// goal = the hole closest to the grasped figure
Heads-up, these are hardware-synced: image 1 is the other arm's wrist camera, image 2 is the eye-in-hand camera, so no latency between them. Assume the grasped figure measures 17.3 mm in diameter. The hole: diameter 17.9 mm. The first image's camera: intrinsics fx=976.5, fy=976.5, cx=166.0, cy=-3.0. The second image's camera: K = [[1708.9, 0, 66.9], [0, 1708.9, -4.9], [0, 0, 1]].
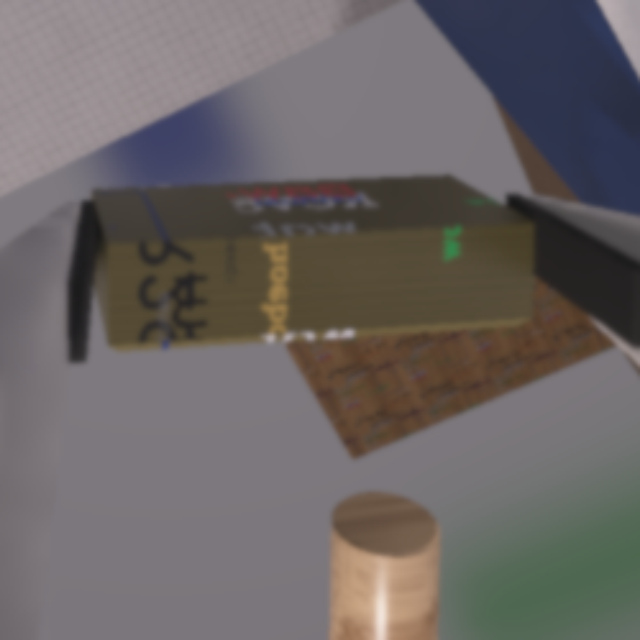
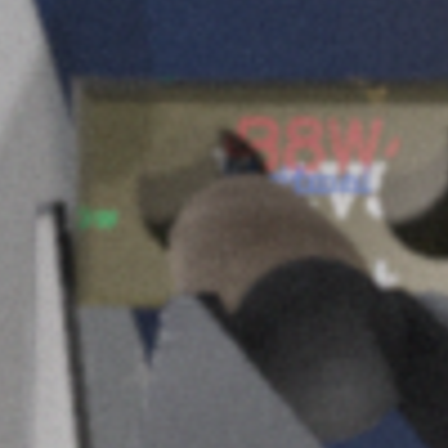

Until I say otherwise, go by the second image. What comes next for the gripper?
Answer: It's lined up and straight, so guide it straight in.

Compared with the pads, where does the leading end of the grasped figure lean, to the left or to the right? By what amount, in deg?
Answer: 0°
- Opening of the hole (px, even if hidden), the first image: (389, 298)
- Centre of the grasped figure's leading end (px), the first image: (385, 520)
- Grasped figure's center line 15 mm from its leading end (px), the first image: (383, 608)
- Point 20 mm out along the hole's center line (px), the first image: (386, 419)
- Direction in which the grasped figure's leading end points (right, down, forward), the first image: [0.00, -1.00, -0.07]
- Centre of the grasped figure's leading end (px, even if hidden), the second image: (248, 253)
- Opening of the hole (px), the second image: (204, 194)
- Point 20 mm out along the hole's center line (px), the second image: (226, 223)
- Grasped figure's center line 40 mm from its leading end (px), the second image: (320, 351)
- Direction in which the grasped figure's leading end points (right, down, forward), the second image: [-0.05, -0.06, 1.00]
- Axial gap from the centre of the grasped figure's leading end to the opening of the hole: 37 mm
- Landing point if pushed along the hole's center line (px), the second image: (204, 194)
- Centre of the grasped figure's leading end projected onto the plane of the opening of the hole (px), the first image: (389, 298)
